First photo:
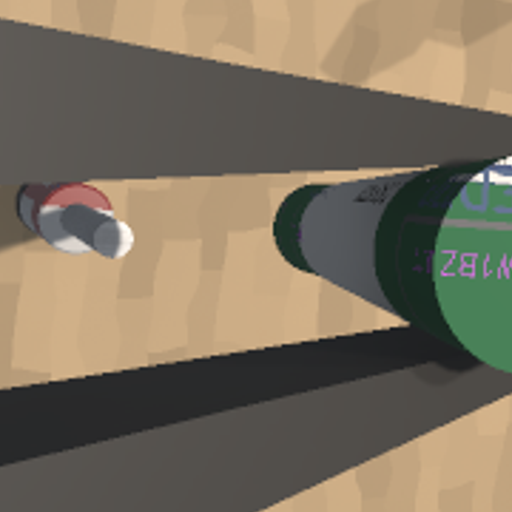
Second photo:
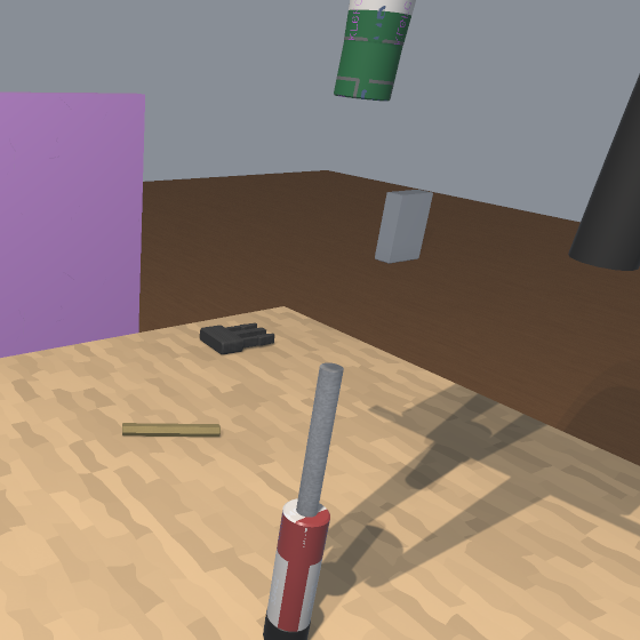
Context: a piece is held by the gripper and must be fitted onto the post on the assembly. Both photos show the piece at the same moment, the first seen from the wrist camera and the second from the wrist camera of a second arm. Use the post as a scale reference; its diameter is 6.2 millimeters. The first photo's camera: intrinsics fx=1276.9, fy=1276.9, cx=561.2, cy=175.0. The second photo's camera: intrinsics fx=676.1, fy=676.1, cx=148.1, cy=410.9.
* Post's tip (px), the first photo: x=113, y=239
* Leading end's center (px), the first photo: x=317, y=228
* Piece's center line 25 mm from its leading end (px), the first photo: x=377, y=237
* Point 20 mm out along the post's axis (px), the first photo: x=133, y=250
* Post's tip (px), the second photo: x=331, y=367
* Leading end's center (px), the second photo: x=361, y=98
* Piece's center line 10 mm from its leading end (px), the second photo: x=373, y=42
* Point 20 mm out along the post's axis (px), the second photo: x=344, y=294
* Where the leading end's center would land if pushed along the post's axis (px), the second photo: x=313, y=389
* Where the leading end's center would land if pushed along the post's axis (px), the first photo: x=204, y=198
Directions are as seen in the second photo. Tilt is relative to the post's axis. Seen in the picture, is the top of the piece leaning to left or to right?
right
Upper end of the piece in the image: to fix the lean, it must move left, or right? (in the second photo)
left
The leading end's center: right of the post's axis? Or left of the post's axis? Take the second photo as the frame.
Left
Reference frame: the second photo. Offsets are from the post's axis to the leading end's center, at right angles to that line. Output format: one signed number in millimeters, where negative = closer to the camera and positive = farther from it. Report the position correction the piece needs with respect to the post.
15.7
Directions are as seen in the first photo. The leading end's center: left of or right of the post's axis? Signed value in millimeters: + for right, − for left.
14.8
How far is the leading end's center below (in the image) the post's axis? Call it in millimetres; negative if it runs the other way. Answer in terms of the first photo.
-6.3
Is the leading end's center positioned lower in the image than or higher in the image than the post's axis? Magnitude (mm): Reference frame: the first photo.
6.3 mm higher
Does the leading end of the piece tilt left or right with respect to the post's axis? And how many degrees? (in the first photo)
2.4° right
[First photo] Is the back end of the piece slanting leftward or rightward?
It slants leftward.
